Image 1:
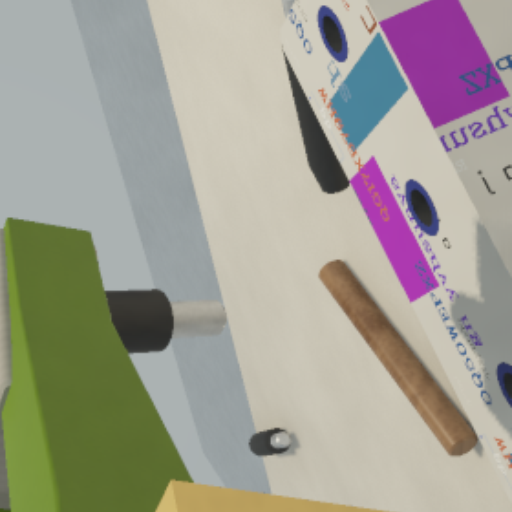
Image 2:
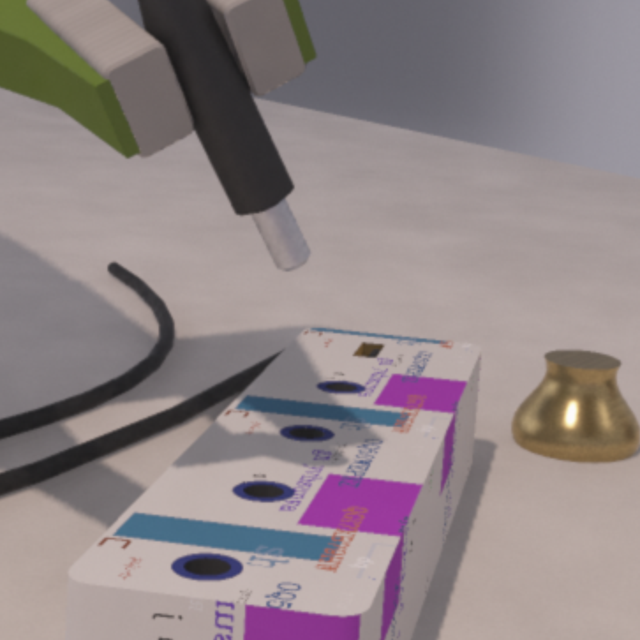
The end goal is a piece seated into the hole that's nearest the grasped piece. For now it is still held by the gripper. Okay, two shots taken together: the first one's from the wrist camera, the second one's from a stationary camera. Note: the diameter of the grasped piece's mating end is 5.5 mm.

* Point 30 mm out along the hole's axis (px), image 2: (275, 293)
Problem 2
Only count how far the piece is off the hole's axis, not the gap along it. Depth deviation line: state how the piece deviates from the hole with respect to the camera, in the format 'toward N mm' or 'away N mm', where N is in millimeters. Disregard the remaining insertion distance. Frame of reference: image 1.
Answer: away 1.8 mm
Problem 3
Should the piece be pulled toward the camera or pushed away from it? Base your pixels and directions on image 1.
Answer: pulled
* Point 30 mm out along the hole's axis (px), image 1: (238, 286)
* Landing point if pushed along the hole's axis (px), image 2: (282, 486)
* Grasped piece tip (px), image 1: (219, 317)
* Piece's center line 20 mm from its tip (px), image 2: (238, 144)
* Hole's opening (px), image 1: (421, 207)
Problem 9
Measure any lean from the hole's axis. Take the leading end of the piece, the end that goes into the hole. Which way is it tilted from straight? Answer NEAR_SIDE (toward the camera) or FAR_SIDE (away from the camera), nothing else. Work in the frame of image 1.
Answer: FAR_SIDE
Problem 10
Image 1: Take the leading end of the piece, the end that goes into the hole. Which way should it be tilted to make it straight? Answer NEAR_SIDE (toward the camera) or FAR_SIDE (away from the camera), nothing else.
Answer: NEAR_SIDE
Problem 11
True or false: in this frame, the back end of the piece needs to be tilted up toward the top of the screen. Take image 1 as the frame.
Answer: False
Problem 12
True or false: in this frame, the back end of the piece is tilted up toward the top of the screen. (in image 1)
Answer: True
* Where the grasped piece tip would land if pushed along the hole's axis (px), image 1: (426, 228)
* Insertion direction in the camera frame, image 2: [-0.07, 0.98, 0.17]
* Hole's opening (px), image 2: (263, 491)
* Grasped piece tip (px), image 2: (296, 264)
